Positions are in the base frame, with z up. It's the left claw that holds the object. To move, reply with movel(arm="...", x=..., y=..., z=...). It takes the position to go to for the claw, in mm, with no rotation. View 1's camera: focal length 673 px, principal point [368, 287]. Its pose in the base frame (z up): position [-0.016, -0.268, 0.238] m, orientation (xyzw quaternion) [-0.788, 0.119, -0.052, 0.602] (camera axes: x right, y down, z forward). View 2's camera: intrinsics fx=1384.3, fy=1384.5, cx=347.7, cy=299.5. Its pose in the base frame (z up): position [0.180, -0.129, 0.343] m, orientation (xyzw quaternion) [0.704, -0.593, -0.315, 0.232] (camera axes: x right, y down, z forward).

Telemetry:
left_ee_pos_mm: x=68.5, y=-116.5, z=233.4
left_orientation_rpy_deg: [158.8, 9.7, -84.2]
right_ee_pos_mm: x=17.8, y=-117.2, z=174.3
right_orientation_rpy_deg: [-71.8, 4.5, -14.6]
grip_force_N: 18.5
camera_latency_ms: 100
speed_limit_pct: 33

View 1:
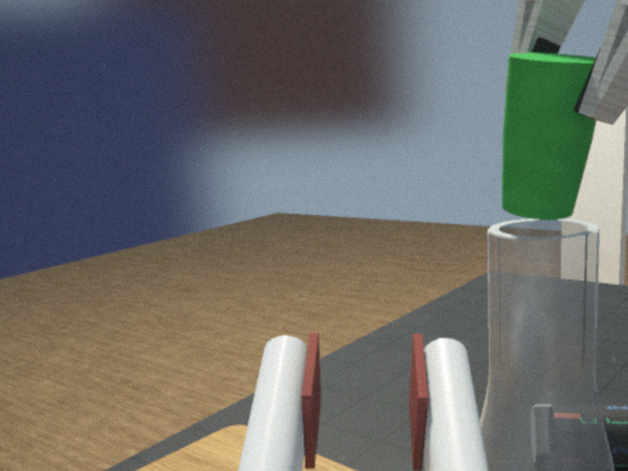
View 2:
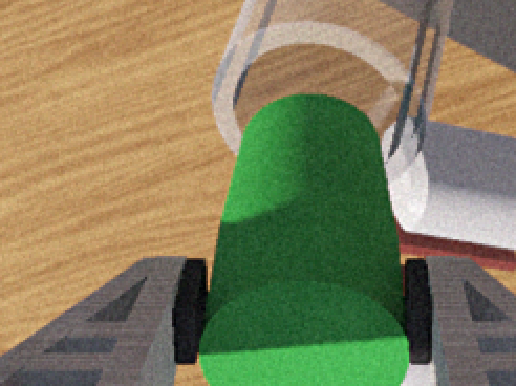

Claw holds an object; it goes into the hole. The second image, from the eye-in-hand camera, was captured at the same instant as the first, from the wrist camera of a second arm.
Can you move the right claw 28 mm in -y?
movel(arm="right", x=17.8, y=-145.2, z=174.3)
